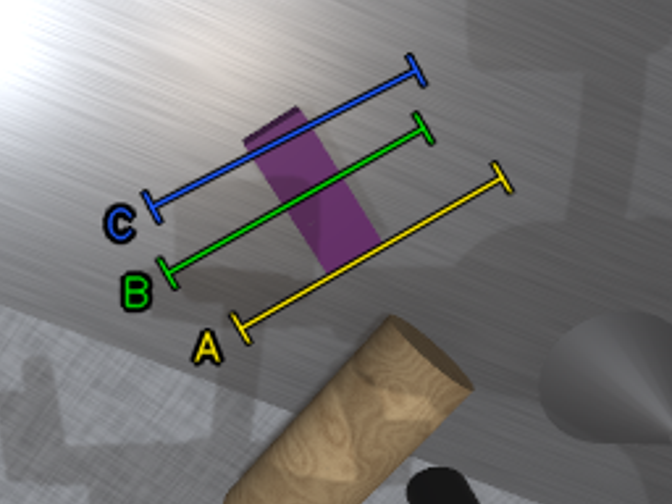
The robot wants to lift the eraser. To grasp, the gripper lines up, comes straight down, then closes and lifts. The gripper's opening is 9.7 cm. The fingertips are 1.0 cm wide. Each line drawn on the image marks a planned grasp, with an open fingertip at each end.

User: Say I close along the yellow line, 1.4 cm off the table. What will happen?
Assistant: The fingers miss it, and close on air.
